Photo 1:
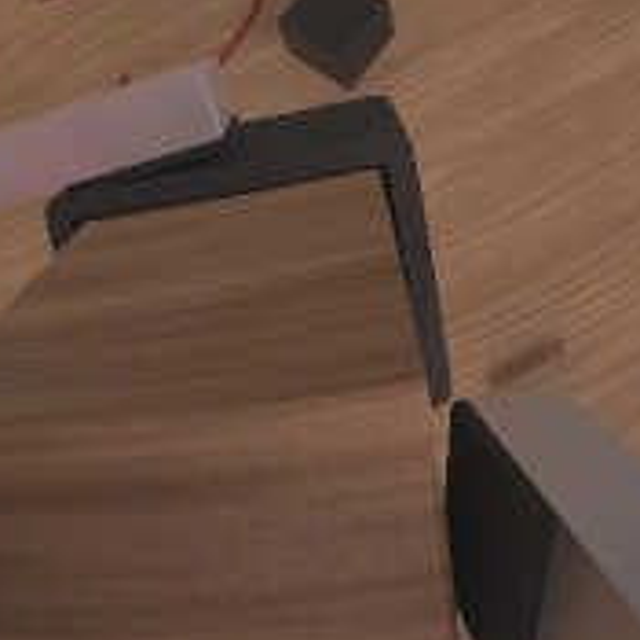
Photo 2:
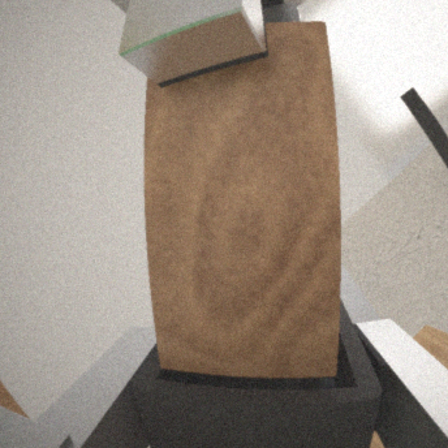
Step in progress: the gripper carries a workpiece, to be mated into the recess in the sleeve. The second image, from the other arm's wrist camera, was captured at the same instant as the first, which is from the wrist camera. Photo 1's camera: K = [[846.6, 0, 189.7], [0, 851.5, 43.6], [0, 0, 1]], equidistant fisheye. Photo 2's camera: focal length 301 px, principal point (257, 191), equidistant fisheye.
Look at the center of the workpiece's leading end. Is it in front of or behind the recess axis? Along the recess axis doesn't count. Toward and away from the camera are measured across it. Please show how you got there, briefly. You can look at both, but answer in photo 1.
Photo 1: leading end at (252, 299), recess at (250, 309)
Photo 2: leading end at (257, 330), recess at (264, 333)
Let g be the gap along the axis, d the offset away from photo 1's camera, and s the offset to the right in photo 1
s ≈ -0.1 mm
In photo 1 it looks -1.7 mm out along the axis: 0.41 g + 0.91 d = -1.7
In photo 2 it looks 0.8 mm out along the axis: 0.9 g - 0.22 d + 0.38 s = 0.8
Solving: g = 0.4 mm, d = -2.1 mm
Final answer: in front

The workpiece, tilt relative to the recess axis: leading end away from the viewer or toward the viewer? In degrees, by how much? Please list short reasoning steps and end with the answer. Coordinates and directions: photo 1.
If it were straight, the workpiece would be seen about 23° from end-on
It's seen about 23° from end-on
Its rear end leans 23 - 23 = 0°
Final answer: 0 degrees

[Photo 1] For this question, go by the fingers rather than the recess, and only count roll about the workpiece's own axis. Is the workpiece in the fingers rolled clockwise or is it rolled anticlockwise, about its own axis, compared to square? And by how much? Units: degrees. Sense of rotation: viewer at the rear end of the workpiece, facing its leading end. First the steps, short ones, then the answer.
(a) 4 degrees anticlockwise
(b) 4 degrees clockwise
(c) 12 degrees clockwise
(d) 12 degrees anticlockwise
Across its leading end, its midline runs from (117, 319) to (393, 274)
Square in the fingers, that would run from (113, 293) to (394, 301)
So it's rolled about 12° anticlockwise
Final answer: d

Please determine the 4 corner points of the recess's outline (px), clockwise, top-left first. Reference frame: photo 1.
(71, 220), (386, 162), (424, 387), (129, 430)

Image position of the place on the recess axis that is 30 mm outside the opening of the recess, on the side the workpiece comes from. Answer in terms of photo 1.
(230, 391)

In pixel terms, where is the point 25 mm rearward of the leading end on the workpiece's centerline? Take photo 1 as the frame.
(236, 364)

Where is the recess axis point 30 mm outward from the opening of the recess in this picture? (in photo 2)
(261, 230)

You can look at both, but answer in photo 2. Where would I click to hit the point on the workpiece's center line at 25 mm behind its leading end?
(255, 246)

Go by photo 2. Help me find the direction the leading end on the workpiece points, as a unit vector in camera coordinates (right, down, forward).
[0.03, 1.00, -0.02]

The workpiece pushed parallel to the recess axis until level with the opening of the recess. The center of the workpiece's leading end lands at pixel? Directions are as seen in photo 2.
(257, 332)

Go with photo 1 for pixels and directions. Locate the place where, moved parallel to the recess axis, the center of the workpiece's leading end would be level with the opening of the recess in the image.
(252, 298)
